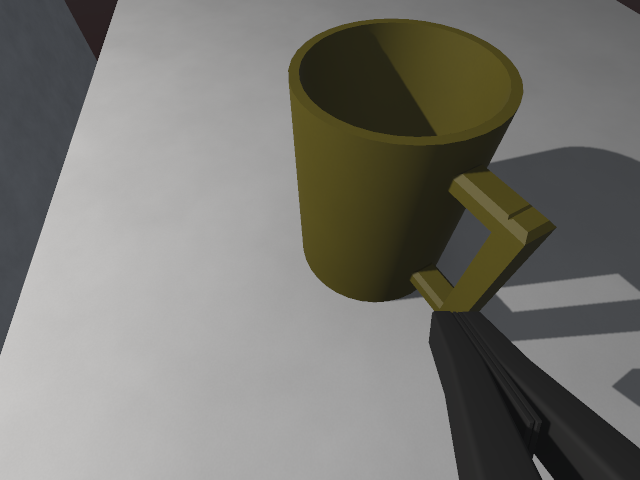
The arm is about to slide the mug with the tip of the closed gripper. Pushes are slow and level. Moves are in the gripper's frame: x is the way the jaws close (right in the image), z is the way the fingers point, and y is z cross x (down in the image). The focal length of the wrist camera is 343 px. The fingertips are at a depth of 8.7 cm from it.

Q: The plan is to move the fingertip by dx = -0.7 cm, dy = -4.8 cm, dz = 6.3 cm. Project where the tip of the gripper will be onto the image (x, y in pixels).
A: [394, 130]

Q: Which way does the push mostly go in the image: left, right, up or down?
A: up

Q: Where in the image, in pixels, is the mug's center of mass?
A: [387, 196]

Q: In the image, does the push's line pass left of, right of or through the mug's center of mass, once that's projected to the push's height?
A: Through it

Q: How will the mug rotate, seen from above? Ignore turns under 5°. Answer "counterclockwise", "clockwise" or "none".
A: none

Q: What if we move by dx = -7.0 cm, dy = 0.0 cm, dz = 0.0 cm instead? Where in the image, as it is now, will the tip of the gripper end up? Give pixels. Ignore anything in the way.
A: [181, 324]

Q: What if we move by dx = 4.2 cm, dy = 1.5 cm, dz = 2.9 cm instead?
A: [542, 321]

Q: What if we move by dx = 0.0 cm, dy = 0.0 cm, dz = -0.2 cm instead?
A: [457, 332]

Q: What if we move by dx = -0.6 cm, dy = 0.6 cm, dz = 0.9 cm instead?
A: [419, 327]

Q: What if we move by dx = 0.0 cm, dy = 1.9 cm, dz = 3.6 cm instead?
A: [414, 320]

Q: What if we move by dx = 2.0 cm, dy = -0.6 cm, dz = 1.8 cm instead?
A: [504, 278]

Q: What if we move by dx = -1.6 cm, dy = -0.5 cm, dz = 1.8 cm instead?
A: [380, 281]
